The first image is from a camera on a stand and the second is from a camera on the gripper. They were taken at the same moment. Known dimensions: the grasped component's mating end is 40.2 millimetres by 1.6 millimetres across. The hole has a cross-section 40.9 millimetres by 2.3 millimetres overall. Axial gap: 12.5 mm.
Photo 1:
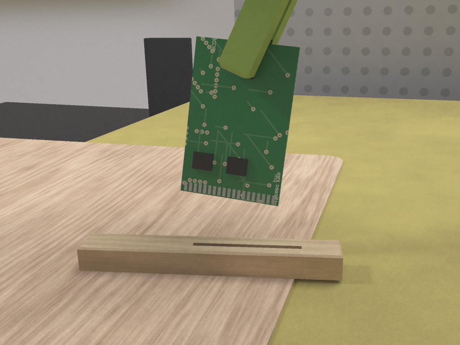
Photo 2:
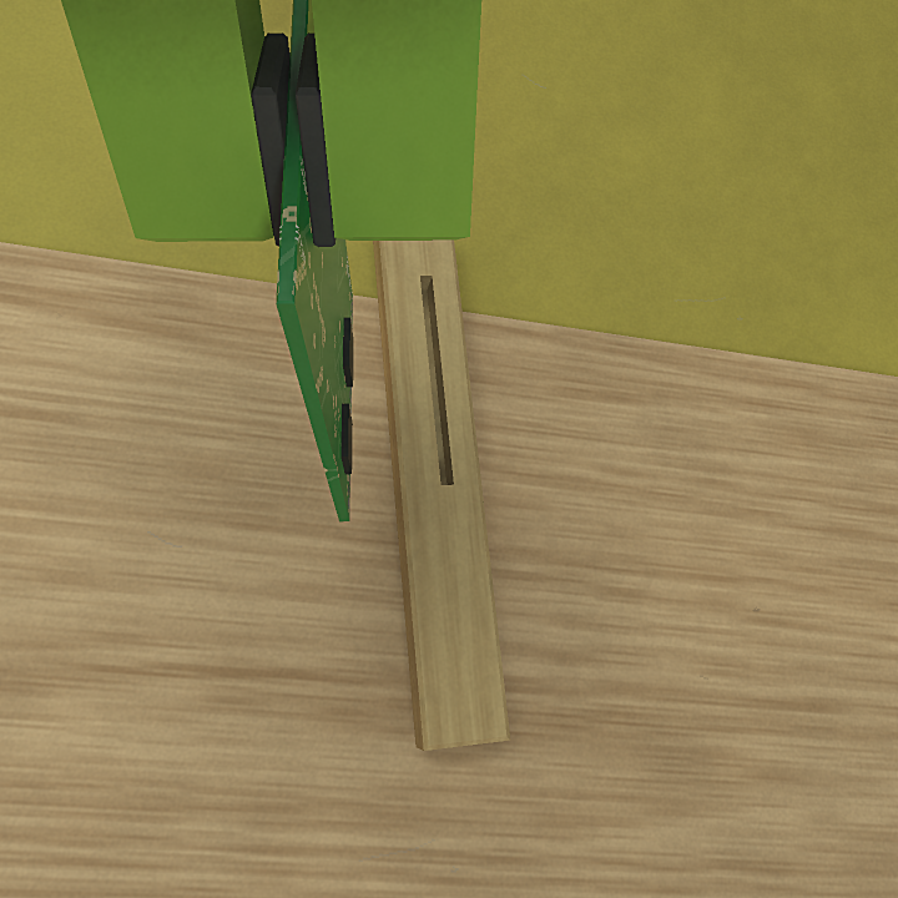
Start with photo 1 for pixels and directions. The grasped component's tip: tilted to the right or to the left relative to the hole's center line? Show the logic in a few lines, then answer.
Tip at (228,197)
30 mm back along its center line: (237,123)
If it were straight, that would be at (226,124)
The difference has a component of 11.0 px to the right
At about 2.57 px/mm, that's 11.0 / 2.57 = 4.3 mm
Its upper end leans asin(4.3 / 30) = 8° that way, so its tip points to the left
So: left

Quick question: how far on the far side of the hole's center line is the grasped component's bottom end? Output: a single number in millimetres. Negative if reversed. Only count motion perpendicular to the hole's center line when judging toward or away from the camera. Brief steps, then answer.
Photo 1: tip at (228,197), hole at (246,245)
Photo 2: tip at (346,403), hole at (436,376)
Let g be the gap along the axis, d the offset away from photo 1's camera, and s the offset to the right in photo 1
s ≈ -6.5 mm
In photo 1 it looks 19.2 mm out along the axis: 0.91 g + 0.42 d + 0.01 s = 19.2
In photo 2 it looks -11.3 mm across the axis (right is positive): -0.8 d - 0.6 s = -11.3
Solving: g = 12.4 mm, d = 19.0 mm
So: 19.0

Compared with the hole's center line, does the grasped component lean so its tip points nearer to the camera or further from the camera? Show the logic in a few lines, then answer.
If it were straight, the grasped component would be seen about 70° from end-on
It's seen about 77° from end-on
Its upper end leans 77 - 70 = 7° further from the camera, so its tip points nearer to the camera
So: nearer

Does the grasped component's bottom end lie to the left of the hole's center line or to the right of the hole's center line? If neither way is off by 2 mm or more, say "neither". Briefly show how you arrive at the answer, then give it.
Tip at (228,197), hole at (246,245)
Gap along the axis ≈ 12.5 mm
Pushed straight in, it lands at (229,226)
Its miss has a component of 16.5 px to the left
Scale that way ≈ 2.55 px/mm
Offset = 16.5 / 2.55 = 6.5 mm
So: left

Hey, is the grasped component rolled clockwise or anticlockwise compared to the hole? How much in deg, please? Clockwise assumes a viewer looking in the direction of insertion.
clockwise, 5°
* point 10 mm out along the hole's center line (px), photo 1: (246,221)
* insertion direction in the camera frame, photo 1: [0.03, 0.96, 0.29]
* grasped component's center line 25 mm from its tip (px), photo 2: (331,322)
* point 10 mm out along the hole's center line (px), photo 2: (446,356)
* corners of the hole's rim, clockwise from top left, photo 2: (420,275), (432,275), (453,484), (440,485)
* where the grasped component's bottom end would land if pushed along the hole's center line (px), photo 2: (341,426)

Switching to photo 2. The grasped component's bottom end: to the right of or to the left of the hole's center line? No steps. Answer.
left
